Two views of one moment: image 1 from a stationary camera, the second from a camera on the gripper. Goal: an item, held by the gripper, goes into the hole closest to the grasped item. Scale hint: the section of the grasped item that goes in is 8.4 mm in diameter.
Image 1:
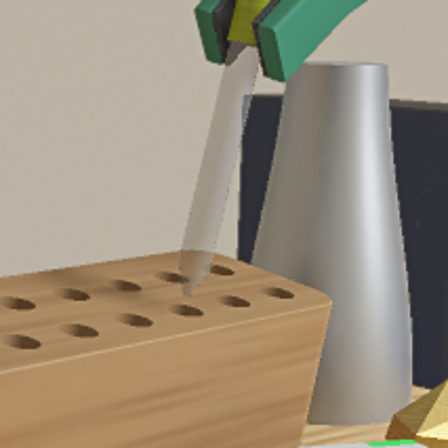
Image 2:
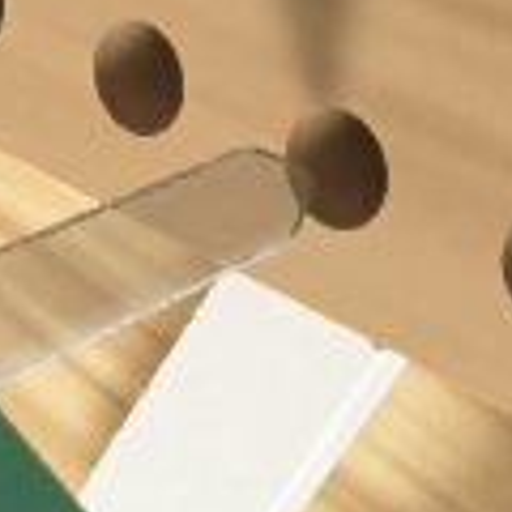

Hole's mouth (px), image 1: (184, 310)
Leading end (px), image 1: (187, 295)
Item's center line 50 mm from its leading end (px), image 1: (232, 104)
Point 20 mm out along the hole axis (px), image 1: (198, 236)
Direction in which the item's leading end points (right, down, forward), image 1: [-0.23, 0.97, 0.10]
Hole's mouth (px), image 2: (335, 168)
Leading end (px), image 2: (301, 179)
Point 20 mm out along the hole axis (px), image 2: (163, 227)
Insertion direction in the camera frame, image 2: [0.80, -0.24, 0.56]
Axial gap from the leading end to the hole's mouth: 4.1 mm
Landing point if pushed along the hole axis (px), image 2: (334, 168)
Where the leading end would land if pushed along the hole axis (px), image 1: (184, 310)

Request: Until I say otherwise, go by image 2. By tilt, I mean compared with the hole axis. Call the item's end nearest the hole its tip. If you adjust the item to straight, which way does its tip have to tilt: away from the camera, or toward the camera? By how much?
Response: Toward the camera, 12 degrees

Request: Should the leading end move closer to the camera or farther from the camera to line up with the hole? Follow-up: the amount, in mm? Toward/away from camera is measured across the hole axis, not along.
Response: 0.0 mm

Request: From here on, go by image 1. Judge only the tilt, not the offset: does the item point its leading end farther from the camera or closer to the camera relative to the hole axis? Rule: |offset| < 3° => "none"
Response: Closer

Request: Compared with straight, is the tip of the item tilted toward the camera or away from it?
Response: The tip is tilted 12° toward the camera.
